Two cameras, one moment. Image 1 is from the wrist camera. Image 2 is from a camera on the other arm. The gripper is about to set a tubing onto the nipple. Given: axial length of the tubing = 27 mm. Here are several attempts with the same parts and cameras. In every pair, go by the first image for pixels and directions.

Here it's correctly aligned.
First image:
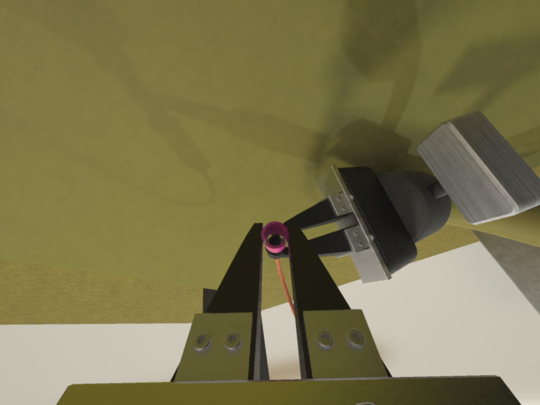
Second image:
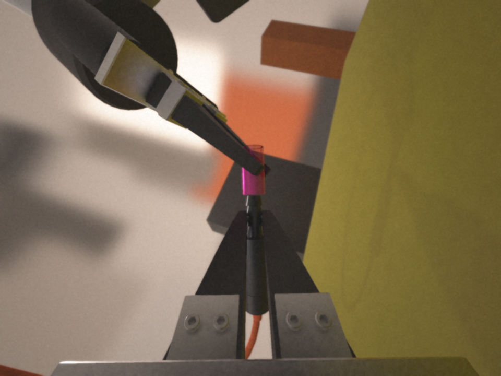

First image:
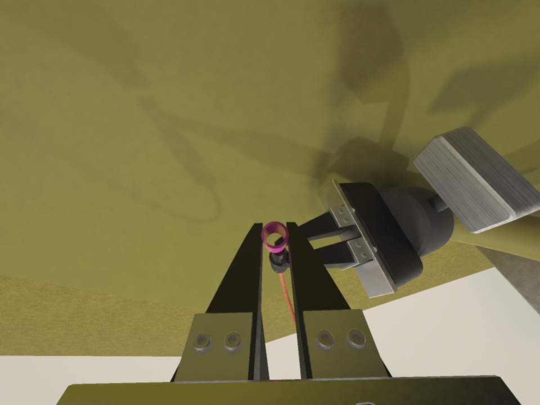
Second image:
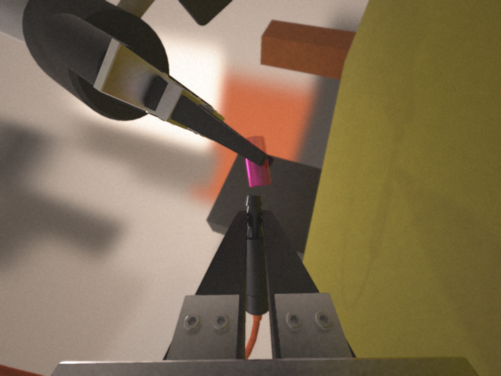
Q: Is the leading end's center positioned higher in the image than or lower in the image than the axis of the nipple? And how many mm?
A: 3.5 mm higher

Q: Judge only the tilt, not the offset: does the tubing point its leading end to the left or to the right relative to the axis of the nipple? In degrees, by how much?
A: 1° left

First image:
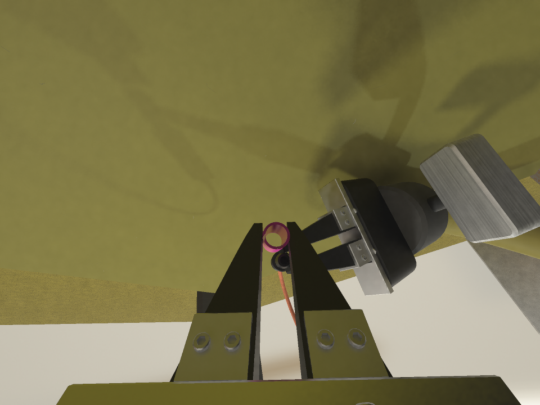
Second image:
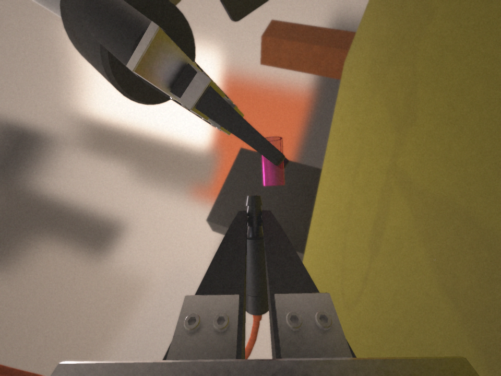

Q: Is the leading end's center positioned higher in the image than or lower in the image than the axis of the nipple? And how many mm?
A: 10.3 mm higher

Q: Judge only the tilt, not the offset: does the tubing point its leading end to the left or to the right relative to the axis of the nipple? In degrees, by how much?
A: 2° left

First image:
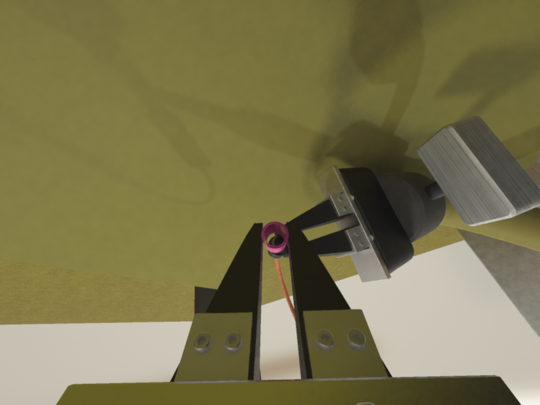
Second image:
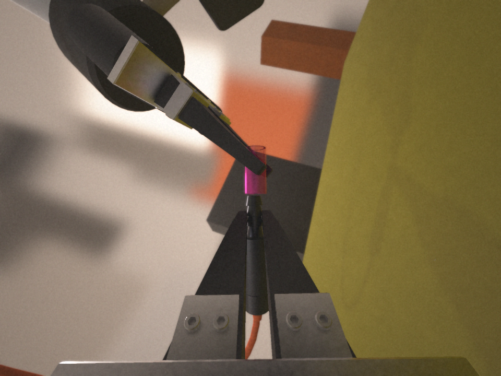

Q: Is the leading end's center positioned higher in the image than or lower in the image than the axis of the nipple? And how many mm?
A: 0.1 mm higher

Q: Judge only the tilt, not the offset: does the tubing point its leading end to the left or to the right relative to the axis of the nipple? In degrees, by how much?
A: 2° right
